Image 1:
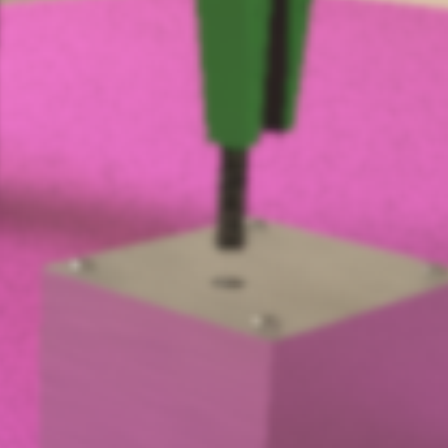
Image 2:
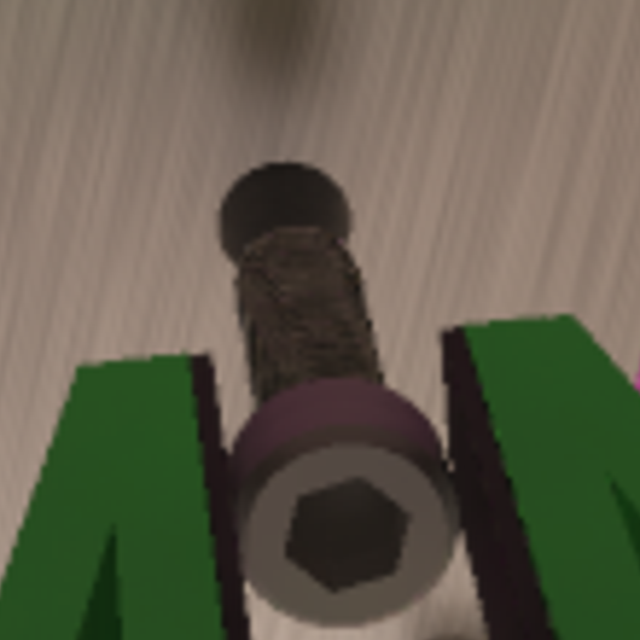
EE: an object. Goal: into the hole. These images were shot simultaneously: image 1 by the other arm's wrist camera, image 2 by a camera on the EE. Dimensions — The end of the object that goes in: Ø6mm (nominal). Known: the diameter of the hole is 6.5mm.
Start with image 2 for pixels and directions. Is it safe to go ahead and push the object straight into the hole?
Yes. It's lined up and straight, so slide it straight in.
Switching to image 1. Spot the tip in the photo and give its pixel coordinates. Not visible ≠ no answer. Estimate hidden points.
(230, 248)
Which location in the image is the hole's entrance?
(228, 282)
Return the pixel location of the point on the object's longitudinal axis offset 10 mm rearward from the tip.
(232, 192)
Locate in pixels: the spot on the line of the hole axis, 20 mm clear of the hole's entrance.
(233, 171)
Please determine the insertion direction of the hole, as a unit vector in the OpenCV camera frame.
[-0.02, 0.98, 0.21]
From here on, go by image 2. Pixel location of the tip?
(296, 280)
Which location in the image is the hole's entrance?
(284, 223)
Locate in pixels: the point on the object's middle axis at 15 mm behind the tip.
(326, 433)
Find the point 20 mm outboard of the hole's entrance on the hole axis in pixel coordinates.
(321, 418)
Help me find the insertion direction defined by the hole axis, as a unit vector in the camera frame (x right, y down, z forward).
[-0.04, -0.29, 0.95]
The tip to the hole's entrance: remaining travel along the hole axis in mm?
6 mm
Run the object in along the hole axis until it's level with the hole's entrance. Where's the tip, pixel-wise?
(285, 224)
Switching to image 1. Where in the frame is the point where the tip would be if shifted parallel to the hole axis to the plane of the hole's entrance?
(228, 283)
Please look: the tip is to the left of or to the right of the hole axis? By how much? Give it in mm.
0 mm
